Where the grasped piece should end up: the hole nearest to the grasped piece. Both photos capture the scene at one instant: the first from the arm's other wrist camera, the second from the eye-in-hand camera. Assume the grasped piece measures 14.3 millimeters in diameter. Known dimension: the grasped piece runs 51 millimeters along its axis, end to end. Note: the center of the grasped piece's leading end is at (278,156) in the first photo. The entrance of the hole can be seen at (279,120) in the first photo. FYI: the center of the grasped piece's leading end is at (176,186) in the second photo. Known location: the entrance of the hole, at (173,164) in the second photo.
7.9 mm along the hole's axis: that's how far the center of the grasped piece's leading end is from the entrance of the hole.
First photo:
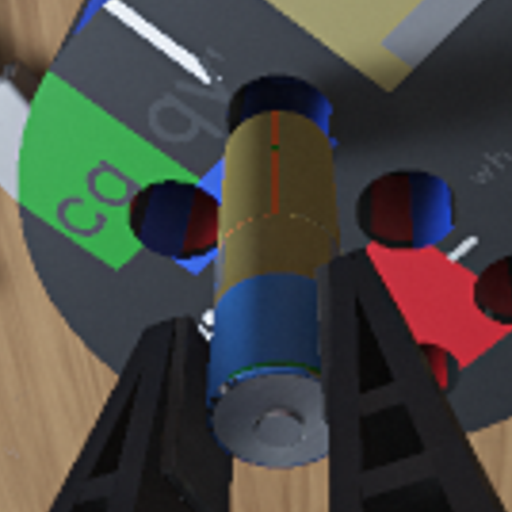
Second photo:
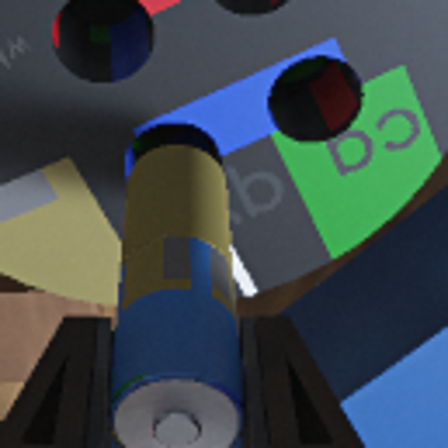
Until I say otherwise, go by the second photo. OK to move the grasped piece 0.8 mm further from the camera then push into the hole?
No. Swing the grasped piece's tail end 5° to the right, pivoting on its tip. Then make that move, and slide it straight in.
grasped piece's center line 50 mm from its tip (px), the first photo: (280,422)
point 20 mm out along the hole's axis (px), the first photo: (268,205)
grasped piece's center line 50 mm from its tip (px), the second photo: (176,424)
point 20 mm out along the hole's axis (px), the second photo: (184,235)
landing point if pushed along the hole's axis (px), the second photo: (172,160)
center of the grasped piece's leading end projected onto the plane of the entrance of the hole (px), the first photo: (282,125)
